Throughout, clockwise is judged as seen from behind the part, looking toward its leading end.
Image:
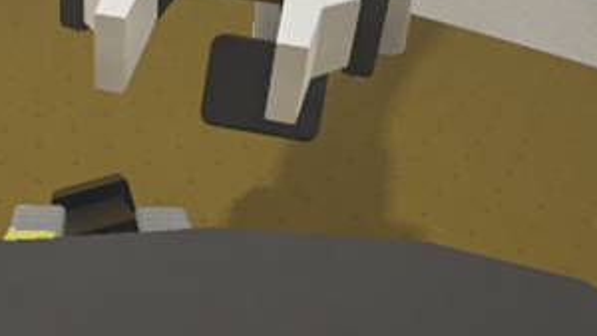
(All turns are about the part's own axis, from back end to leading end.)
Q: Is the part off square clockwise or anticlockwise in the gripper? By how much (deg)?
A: 17 degrees anticlockwise

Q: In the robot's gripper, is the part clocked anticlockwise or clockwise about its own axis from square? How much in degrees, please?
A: 17 degrees anticlockwise
